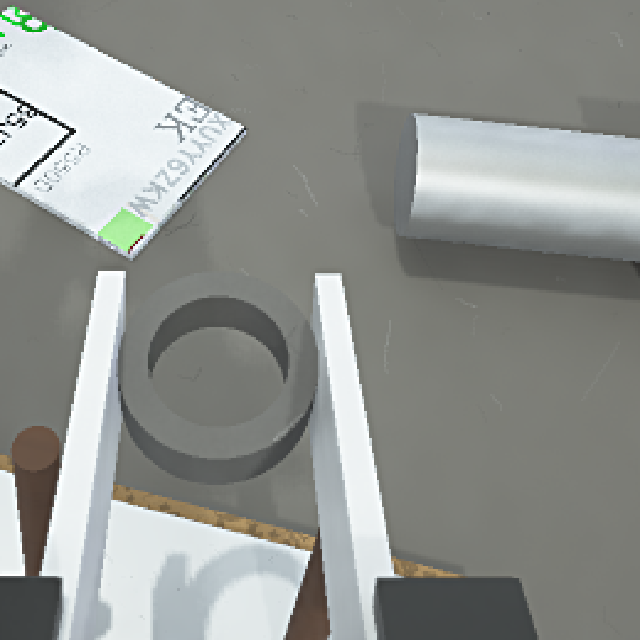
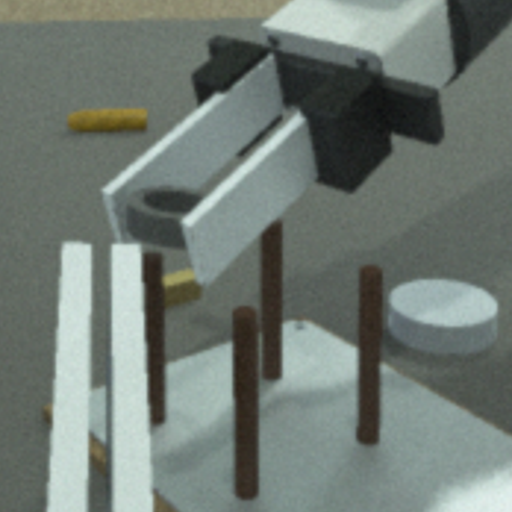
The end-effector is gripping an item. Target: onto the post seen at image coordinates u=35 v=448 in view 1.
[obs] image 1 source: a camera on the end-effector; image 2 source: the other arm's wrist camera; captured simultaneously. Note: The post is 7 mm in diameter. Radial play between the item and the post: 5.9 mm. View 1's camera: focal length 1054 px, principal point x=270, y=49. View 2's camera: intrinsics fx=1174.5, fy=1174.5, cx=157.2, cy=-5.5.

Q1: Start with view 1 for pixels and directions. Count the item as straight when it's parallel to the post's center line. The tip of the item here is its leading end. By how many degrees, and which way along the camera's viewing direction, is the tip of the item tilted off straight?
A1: 4° away from the camera
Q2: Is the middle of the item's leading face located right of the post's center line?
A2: Yes
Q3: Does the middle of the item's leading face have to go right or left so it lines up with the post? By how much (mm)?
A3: Left, 25.5 mm
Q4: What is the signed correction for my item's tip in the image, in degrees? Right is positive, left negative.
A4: -3°
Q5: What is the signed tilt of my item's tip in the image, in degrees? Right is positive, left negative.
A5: 3°
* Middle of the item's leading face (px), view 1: x=217, y=388
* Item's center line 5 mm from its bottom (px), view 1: x=218, y=371
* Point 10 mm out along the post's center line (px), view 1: x=33, y=413
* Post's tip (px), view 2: x=245, y=311
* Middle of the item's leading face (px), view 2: x=173, y=230
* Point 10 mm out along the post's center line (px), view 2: x=244, y=277
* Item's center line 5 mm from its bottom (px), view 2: x=174, y=213
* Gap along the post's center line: 17.1 mm
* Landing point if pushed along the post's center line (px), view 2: x=174, y=286
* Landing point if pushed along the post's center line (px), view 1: x=208, y=447
